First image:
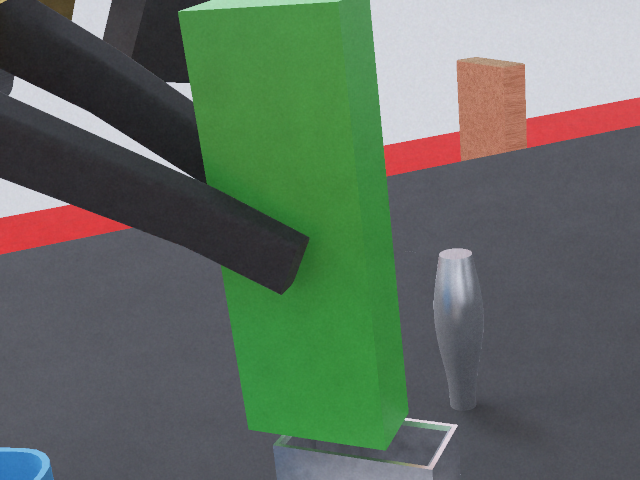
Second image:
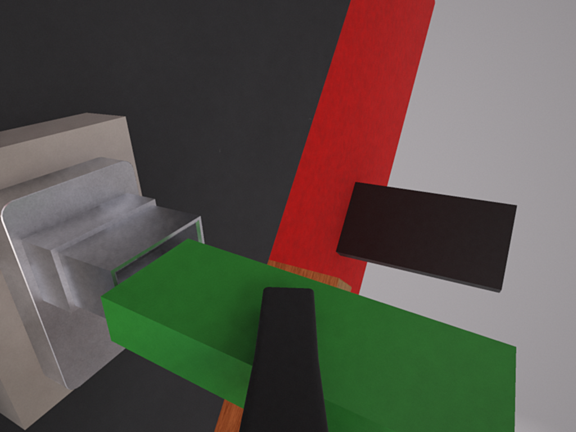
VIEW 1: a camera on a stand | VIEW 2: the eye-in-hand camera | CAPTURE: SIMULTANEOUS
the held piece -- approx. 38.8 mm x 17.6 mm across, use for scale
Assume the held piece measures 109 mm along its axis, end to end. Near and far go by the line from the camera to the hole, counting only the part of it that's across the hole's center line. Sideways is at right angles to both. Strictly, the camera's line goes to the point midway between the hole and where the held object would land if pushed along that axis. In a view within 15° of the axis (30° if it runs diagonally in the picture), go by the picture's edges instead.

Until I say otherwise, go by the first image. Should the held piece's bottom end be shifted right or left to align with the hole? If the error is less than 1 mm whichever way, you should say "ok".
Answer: Right
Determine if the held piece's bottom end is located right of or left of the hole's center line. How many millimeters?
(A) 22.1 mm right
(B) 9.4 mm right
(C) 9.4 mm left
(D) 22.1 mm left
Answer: C
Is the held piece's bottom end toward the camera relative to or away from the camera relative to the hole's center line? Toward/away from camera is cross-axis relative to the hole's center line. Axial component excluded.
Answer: Away
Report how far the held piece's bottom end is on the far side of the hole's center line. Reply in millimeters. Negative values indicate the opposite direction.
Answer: 3.5
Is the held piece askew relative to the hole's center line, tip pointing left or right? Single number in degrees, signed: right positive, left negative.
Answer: 1
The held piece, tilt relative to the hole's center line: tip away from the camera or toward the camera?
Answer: Away
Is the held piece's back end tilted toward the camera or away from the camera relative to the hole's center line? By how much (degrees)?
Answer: Toward, 4°
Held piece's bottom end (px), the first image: (328, 421)
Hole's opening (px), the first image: (365, 435)
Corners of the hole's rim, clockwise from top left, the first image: (312, 409), (447, 427), (426, 463), (284, 442)
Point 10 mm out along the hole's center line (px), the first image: (362, 400)
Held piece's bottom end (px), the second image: (152, 285)
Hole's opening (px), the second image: (166, 266)
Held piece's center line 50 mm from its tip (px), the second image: (280, 337)
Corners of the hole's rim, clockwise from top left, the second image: (117, 273), (197, 223), (203, 261), (129, 317)
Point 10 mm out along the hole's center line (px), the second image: (187, 273)
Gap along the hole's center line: 3.1 mm
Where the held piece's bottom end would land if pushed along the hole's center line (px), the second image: (146, 283)
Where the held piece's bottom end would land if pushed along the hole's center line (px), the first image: (329, 431)
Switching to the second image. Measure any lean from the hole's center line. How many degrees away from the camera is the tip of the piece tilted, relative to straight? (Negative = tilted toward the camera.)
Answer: -3°
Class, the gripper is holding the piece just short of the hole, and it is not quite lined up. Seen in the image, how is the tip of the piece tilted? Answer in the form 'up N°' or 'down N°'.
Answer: up 3°
